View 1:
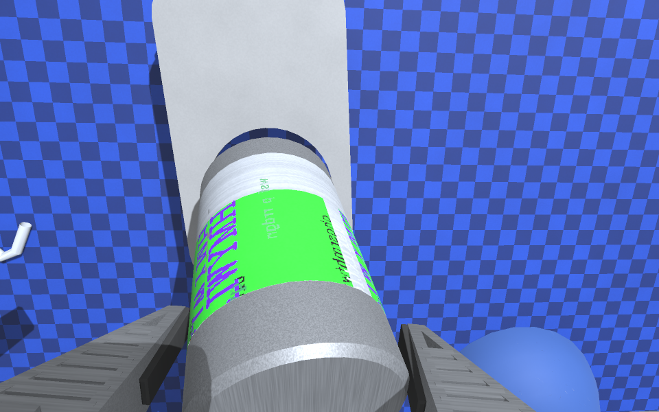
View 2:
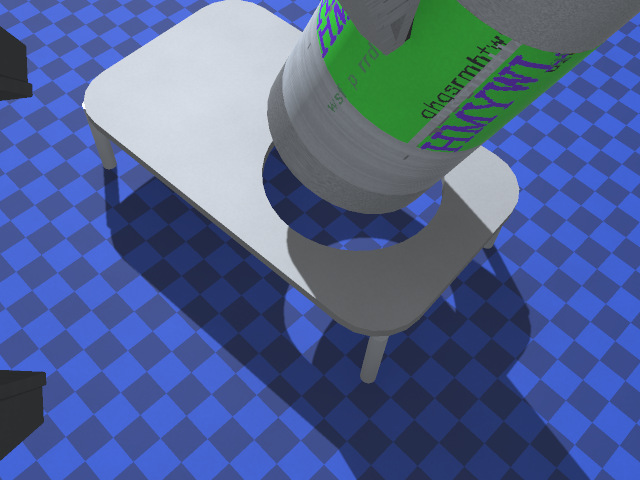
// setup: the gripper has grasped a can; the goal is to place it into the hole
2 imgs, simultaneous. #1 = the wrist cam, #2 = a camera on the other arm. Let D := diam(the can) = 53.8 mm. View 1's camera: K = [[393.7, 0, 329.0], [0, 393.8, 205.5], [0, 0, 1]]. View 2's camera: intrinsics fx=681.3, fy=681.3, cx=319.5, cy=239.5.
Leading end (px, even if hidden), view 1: (267, 193)
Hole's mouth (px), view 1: (270, 190)
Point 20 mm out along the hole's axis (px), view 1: (267, 202)
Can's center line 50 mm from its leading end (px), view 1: (281, 281)
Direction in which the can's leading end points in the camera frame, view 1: [-0.21, -0.59, 0.78]
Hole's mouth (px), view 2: (353, 173)
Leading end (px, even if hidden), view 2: (351, 133)
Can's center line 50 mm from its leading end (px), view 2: (446, 22)
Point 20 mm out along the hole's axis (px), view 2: (359, 129)
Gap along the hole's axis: 16.2 mm
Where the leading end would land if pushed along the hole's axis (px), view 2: (347, 168)
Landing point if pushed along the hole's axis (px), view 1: (270, 184)
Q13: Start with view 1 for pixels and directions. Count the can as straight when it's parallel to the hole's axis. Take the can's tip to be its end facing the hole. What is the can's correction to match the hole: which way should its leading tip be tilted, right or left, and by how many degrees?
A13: Right, 8.5 degrees
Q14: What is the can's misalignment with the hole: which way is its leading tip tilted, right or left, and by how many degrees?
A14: Left, 8.5 degrees
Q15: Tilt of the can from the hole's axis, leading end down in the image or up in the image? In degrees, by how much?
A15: Up, 20.3 deg
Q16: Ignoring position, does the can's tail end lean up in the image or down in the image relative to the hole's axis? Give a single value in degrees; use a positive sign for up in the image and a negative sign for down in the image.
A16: -20.3
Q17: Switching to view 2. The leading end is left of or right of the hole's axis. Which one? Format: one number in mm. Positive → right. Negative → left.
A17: -2.1
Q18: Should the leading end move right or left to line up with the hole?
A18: Right
